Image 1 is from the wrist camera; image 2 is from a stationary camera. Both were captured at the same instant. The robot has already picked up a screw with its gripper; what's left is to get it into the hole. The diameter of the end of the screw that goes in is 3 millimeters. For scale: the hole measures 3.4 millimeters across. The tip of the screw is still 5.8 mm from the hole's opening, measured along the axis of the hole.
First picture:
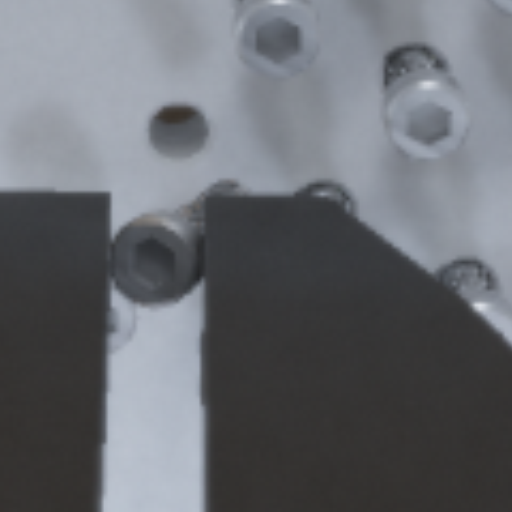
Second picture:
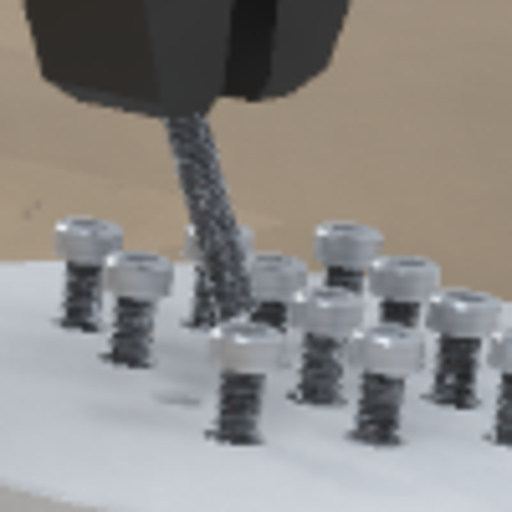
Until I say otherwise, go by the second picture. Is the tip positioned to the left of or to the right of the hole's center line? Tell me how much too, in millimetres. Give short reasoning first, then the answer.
Tip at (237, 312), hole at (180, 397)
Gap along the axis ≈ 5.8 mm
Pushed straight in, it lands at (227, 399)
Its miss has a component of 47.0 px to the right
Scale that way ≈ 15.74 px/mm
Offset = 47.0 / 15.74 = 3.0 mm
Final answer: Right, 3.0 mm
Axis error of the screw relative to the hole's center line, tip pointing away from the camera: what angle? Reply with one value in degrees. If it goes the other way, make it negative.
+6
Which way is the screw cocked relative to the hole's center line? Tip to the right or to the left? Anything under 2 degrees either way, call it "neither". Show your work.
Tip at (237, 312)
10 mm back along its center line: (198, 169)
If it were straight, that would be at (254, 162)
The difference has a component of 54.9 px to the left
At about 15.93 px/mm, that's 54.9 / 15.93 = 3.4 mm
Its rear end leans asin(3.4 / 10) = 20° that way, so its tip points to the right
Final answer: Right
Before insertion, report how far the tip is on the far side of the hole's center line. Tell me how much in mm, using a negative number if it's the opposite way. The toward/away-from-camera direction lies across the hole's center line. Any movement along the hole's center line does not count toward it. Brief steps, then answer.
The second picture: tip at (237, 312), hole at (180, 397)
The first picture: tip at (230, 205), hole at (178, 134)
Let g be the gap along the axis, d the offset away from the second picture's camera, and s the offset to the right in the second picture
s ≈ 3.0 mm
In the second picture it looks 5.9 mm out along the axis: 0.97 g + 0.24 d = 5.9
In the first picture it looks 2.2 mm across the axis (right is positive): 0.88 d + 0.47 s = 2.2
Solving: g = 5.9 mm, d = 0.9 mm
Final answer: +0.9
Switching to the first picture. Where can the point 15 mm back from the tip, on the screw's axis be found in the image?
(165, 252)
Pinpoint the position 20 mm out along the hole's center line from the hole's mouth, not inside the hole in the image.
(199, 280)
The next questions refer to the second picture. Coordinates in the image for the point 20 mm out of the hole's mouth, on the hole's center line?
(214, 96)
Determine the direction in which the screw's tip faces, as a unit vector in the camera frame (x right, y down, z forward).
[0.30, 0.92, 0.25]
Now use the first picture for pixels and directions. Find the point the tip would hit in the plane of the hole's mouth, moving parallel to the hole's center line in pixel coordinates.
(223, 164)
